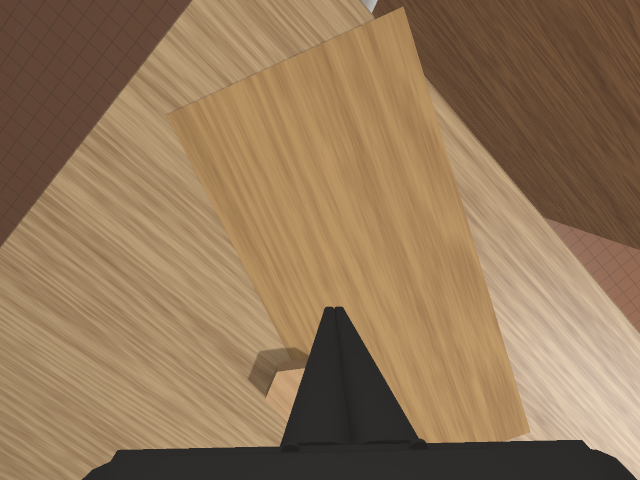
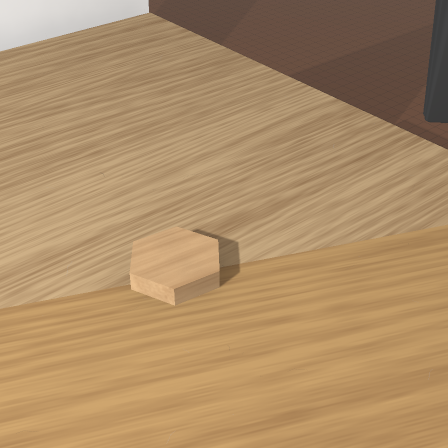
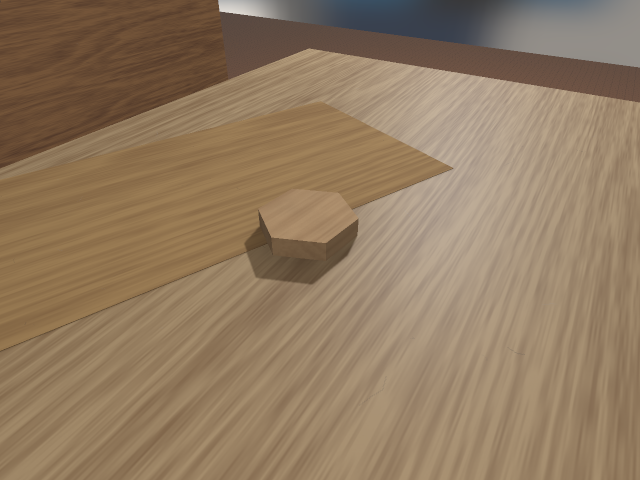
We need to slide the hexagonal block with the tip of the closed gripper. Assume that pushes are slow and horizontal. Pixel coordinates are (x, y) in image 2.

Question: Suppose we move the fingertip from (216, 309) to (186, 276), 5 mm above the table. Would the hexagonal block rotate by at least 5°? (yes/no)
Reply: no
